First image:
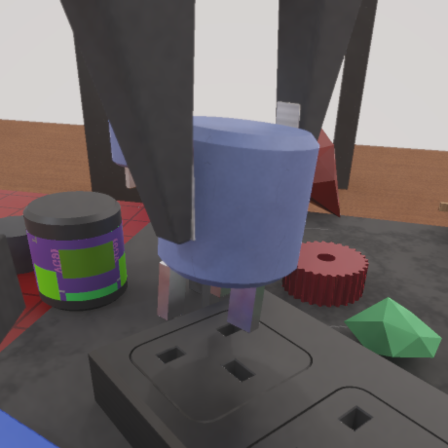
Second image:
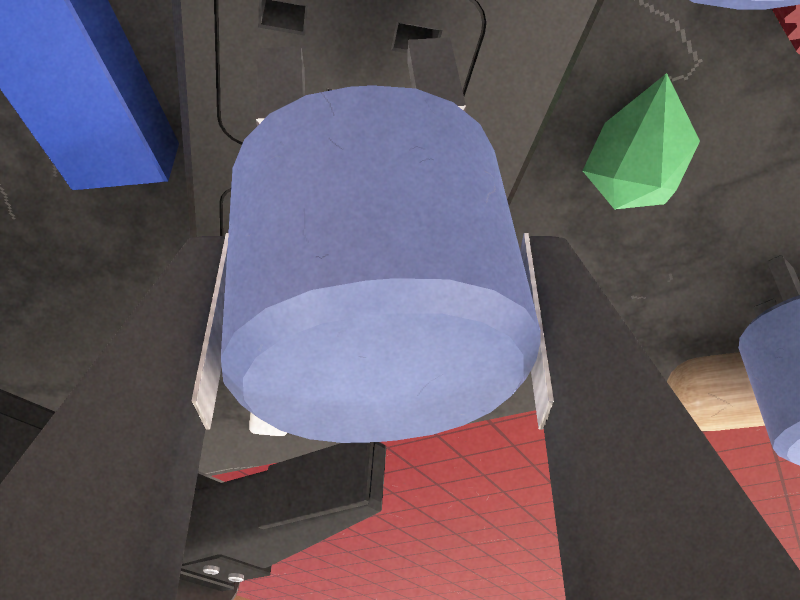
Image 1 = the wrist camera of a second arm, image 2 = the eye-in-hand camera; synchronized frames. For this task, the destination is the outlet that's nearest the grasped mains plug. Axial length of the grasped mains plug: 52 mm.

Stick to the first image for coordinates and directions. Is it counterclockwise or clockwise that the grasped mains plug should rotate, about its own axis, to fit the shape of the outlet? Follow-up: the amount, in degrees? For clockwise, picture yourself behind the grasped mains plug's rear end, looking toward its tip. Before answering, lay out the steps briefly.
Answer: Across its tip, its midline runs from [192, 301] to [253, 332]
Matched to the outlet, that would run from [198, 299] to [248, 334]
So it's rolled about 11° counterclockwise
Final answer: clockwise, 11°
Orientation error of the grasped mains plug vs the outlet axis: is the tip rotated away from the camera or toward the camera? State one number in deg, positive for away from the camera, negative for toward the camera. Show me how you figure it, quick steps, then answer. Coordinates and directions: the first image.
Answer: If it were straight, the grasped mains plug would be seen about 57° from end-on
It's seen about 61° from end-on
Its rear end leans 61 - 57 = 4° away from the camera, so its tip points toward the camera
Final answer: -4
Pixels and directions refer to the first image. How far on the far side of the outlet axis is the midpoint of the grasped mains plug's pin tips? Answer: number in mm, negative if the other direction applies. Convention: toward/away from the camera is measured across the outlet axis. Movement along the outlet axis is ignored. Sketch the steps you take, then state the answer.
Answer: The first image: tip at [221, 316], outlet at [221, 356]
The second image: tip at [358, 103], outlet at [343, 77]
Let g be the gap along the axis, d the offset away from the first image's camera, and s the offset to the right in the first image
s ≈ -0.2 mm
In the first image it looks 11.3 mm out along the axis: 0.79 g + 0.61 d = 11.3
In the second image it looks 3.8 mm out along the axis: 0.59 g - 0.6 d + 0.54 s = 3.8
Solving: g = 11.0 mm, d = 4.3 mm
Final answer: 4.3
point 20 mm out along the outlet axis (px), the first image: [222, 296]
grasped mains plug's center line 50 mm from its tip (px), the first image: [242, 132]
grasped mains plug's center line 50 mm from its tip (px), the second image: [384, 375]
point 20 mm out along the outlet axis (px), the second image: [336, 155]
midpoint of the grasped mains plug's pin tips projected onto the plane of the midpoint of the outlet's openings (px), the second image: [360, 63]
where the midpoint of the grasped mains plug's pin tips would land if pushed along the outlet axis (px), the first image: [221, 347]
